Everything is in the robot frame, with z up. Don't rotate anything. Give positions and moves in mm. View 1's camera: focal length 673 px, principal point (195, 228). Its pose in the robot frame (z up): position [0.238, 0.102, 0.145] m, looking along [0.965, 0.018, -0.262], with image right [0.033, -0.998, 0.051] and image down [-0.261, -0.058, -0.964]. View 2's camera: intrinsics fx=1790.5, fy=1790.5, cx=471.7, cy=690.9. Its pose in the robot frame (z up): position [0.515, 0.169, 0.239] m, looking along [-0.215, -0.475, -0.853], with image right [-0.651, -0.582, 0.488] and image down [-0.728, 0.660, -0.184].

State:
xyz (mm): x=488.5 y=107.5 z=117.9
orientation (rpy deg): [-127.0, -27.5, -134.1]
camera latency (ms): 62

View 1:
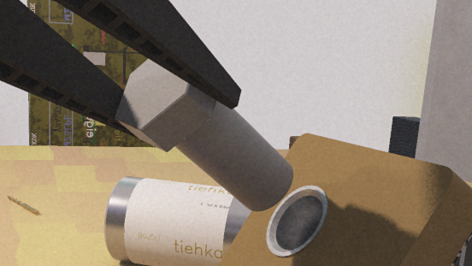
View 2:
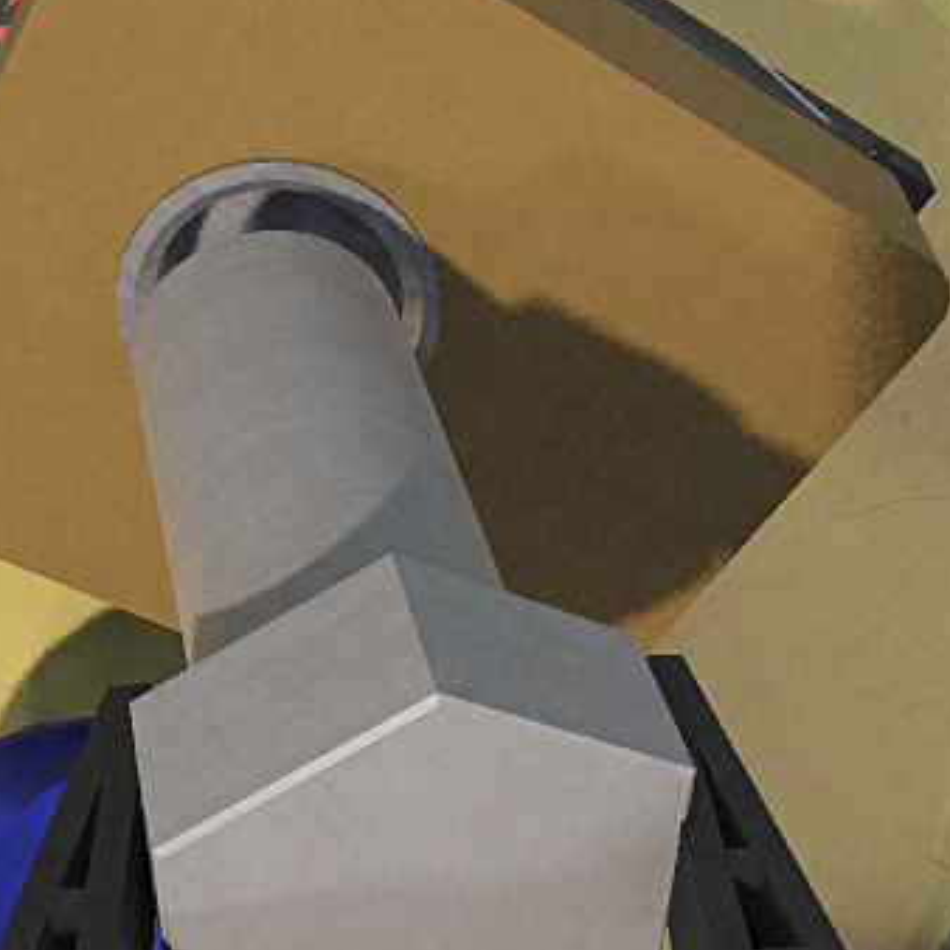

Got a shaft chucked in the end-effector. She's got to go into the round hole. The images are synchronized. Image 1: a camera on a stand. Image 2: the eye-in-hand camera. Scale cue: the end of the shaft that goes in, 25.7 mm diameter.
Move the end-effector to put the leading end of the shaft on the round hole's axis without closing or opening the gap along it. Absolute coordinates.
x=483.4 y=108.4 z=113.0
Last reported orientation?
[-127.0, -27.5, -134.1]
